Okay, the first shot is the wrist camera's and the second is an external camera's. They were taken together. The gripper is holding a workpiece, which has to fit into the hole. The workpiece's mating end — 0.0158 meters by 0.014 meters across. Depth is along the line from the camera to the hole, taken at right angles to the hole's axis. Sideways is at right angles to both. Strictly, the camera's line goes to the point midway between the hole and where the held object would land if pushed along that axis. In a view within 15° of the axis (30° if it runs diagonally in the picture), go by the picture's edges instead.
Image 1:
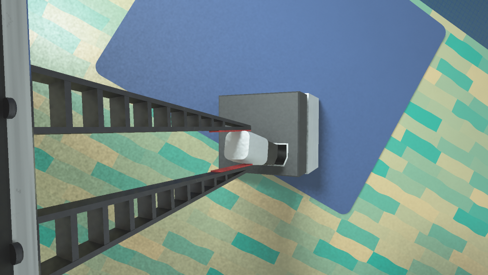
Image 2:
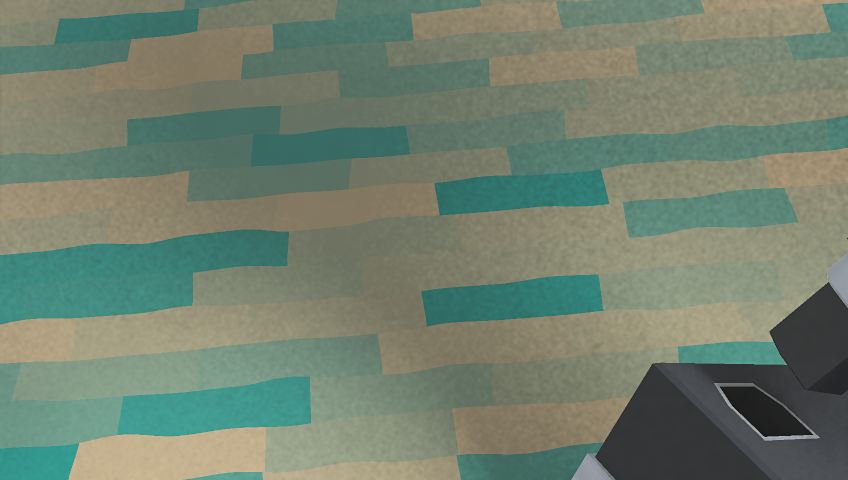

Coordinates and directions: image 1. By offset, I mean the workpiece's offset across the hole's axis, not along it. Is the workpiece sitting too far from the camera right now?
Yes

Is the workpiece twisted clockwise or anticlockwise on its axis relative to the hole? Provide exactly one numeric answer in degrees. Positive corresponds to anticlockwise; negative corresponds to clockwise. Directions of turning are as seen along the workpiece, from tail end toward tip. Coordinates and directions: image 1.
3

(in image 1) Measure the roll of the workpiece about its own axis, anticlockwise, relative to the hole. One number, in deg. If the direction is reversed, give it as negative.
3

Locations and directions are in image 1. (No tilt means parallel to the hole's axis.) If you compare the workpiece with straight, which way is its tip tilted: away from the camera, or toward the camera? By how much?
Toward the camera, 5 degrees

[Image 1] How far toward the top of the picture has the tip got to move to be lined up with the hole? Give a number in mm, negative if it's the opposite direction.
-0.9

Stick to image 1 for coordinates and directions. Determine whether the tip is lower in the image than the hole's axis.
No

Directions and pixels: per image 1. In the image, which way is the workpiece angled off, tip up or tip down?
Tip down

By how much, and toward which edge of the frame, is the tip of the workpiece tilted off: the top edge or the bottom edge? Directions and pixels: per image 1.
16° toward the bottom edge
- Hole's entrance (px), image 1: [275, 154]
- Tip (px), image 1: [267, 155]
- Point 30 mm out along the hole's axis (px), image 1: [260, 158]
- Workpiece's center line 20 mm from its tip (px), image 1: [252, 150]
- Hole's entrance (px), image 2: [762, 410]
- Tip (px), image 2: [801, 363]
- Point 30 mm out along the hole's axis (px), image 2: [846, 283]
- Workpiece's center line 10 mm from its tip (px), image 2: [842, 331]
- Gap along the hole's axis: 11.7 mm
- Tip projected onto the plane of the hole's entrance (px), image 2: [769, 411]
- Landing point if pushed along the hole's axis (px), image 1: [273, 153]

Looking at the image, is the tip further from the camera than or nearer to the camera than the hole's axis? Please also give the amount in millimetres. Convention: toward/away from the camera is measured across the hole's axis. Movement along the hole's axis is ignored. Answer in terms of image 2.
1.7 mm further

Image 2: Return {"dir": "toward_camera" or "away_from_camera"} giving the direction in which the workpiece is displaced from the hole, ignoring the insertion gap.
{"dir": "away_from_camera"}
